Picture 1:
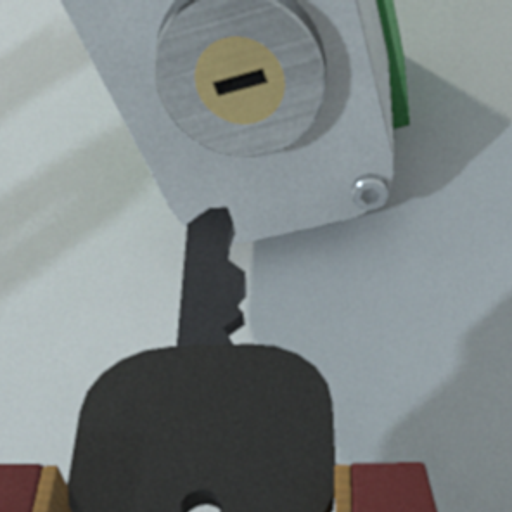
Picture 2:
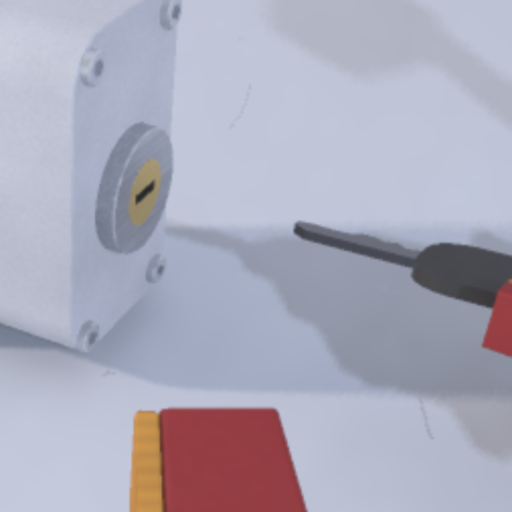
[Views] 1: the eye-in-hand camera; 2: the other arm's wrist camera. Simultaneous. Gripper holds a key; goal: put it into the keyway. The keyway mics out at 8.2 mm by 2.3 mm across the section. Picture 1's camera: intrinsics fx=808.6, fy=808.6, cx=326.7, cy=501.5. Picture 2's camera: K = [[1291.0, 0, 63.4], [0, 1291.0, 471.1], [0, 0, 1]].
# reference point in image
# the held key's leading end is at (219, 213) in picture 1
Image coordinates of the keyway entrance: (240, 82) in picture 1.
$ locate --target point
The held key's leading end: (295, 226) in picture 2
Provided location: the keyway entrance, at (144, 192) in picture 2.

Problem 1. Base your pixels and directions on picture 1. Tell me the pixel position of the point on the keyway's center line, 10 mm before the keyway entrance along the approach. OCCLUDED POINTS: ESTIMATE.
(235, 121)
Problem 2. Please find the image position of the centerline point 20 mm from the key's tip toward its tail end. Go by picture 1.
(213, 325)
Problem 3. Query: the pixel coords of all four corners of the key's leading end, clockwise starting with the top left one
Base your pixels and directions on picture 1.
(209, 207), (227, 206), (229, 219), (211, 219)
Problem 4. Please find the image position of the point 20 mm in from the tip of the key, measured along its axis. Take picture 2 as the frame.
(396, 253)
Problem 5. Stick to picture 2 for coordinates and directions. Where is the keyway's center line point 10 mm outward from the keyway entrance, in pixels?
(189, 204)
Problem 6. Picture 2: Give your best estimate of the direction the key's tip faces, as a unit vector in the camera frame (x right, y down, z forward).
[-0.88, -0.32, 0.35]
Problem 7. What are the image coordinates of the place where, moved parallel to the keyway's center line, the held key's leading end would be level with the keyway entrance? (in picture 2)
(145, 184)
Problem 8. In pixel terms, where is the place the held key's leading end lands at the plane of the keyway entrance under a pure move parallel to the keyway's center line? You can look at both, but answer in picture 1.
(235, 71)
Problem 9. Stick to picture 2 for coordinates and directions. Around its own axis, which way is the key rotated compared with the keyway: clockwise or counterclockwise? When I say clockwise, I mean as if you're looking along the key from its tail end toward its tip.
Clockwise
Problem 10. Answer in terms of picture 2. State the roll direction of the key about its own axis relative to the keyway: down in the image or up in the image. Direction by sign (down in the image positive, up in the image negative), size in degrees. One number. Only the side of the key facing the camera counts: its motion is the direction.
-15
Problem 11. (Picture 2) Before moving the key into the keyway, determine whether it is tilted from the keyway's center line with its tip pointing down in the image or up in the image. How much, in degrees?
1 degree down
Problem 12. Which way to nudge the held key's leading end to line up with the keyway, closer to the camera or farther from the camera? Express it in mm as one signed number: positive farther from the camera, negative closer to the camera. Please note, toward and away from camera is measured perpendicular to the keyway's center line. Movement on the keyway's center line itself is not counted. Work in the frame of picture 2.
0.9
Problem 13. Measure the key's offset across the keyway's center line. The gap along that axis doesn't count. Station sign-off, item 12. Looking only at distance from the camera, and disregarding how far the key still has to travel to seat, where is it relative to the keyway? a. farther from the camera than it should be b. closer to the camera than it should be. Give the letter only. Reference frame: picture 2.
b
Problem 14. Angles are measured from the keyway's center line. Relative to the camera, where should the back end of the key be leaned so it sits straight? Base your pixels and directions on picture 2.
Toward the camera
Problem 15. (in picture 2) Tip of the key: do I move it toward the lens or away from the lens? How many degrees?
Away from the lens, 2°
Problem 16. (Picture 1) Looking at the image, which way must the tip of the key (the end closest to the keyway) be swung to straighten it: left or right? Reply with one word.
right
